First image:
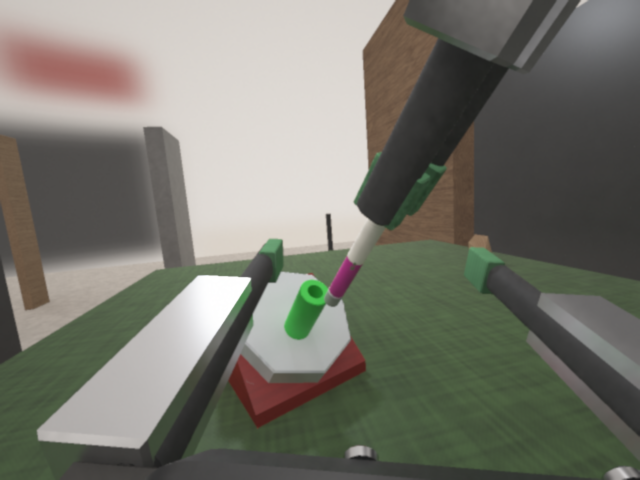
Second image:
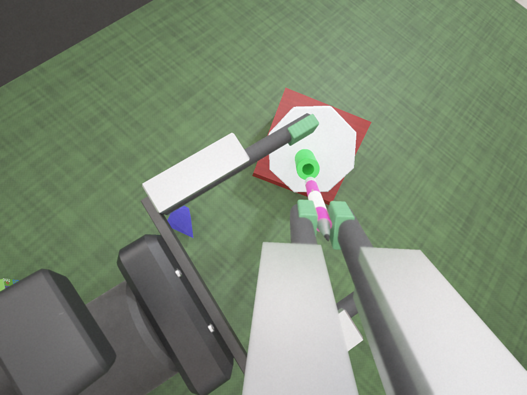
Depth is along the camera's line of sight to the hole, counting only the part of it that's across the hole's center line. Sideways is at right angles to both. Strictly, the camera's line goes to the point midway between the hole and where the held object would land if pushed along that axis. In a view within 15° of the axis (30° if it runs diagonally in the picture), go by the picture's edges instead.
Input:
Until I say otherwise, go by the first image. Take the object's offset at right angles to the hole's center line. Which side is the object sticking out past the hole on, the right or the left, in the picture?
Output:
right

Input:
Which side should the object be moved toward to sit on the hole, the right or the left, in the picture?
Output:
left

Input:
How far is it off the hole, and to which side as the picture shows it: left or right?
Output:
9.3 mm to the right
